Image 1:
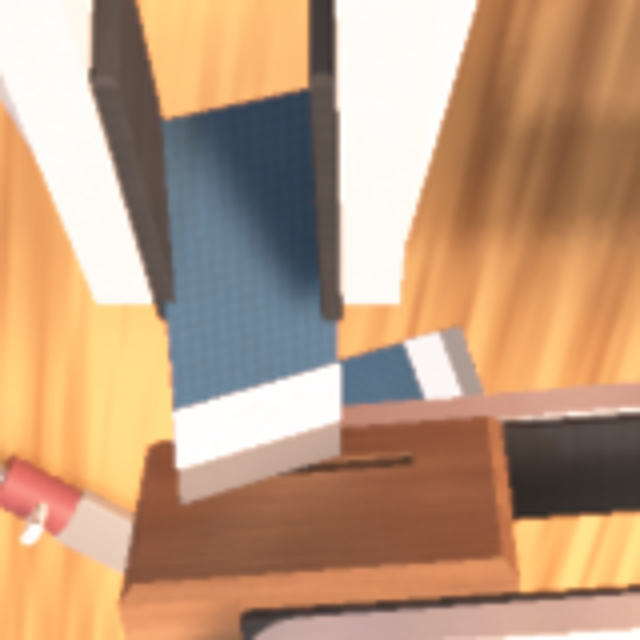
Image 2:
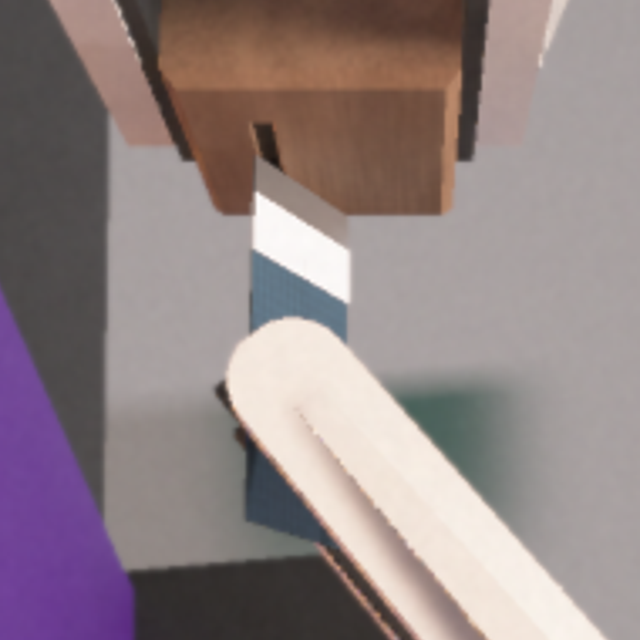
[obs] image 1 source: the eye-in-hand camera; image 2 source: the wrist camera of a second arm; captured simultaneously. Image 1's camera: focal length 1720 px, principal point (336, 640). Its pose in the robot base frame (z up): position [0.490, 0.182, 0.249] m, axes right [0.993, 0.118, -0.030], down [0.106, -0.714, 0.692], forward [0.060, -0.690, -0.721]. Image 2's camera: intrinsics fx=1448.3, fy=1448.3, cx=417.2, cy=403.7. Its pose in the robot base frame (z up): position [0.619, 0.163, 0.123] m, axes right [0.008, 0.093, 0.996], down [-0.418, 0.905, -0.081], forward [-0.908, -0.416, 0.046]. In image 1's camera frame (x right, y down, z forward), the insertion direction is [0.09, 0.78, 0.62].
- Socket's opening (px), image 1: (315, 465)
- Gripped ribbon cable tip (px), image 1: (261, 477)
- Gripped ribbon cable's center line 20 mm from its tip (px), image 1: (253, 288)
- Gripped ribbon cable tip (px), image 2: (303, 188)
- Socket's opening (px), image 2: (271, 161)
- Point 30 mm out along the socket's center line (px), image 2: (264, 454)
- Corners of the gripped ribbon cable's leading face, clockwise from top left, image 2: (254, 157), (258, 156), (347, 216), (343, 217)
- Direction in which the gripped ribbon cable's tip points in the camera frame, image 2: [-0.01, -0.95, 0.30]
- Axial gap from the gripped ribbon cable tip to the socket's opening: 0.9 mm
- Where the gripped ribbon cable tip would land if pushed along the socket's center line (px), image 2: (303, 179)
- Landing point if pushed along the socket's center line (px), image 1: (262, 486)

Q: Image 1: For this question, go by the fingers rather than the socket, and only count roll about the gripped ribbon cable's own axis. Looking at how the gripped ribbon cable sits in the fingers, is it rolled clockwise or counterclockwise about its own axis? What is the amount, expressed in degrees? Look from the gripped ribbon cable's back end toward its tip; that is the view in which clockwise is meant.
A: 29.8° counterclockwise

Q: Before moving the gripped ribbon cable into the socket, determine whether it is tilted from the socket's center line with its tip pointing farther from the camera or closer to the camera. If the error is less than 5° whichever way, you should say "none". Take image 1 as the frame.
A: none

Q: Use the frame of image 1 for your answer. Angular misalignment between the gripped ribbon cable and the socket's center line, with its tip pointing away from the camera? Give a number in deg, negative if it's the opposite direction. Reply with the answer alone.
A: 1.1

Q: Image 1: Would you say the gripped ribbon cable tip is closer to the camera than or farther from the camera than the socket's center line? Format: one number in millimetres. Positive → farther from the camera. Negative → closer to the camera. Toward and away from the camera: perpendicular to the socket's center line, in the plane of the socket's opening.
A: -2.3

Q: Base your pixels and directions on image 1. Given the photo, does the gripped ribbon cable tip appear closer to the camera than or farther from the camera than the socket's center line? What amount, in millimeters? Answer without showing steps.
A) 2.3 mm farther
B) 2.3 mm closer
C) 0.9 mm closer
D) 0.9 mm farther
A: B

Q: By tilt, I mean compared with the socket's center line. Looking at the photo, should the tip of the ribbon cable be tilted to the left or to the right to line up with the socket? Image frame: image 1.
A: To the right.

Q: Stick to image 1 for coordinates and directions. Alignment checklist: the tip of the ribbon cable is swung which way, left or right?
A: left

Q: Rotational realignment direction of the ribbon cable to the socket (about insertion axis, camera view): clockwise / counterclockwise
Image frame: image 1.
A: clockwise

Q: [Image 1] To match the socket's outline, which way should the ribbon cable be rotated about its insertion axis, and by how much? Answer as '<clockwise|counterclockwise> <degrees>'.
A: clockwise 29.8

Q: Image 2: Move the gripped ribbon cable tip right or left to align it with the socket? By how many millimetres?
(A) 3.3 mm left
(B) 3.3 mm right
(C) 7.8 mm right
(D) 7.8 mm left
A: A

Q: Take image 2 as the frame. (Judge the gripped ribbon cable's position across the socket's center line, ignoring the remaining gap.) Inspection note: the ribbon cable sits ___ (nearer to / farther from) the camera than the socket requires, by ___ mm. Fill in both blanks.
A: Farther from, 4.8 mm

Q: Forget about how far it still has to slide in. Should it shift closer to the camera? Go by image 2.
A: Yes
